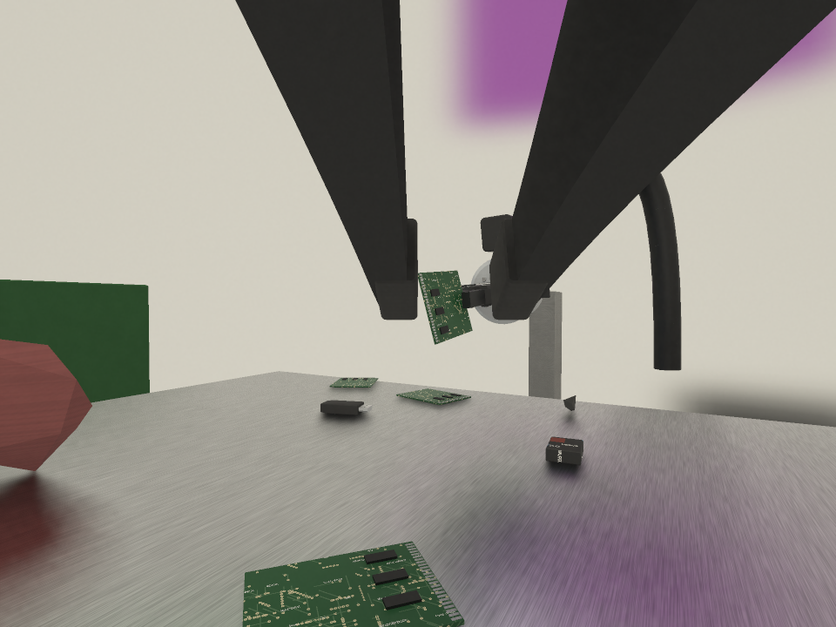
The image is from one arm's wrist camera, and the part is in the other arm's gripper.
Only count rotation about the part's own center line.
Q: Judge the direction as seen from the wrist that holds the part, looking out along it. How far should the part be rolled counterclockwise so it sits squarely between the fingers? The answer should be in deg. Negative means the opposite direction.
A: 10

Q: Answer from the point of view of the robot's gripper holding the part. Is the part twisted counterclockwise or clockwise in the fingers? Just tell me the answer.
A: Clockwise

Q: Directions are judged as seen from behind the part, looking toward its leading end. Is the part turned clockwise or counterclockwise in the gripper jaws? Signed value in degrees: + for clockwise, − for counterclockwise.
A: 10

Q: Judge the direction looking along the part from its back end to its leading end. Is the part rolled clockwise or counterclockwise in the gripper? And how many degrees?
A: Clockwise, 10°
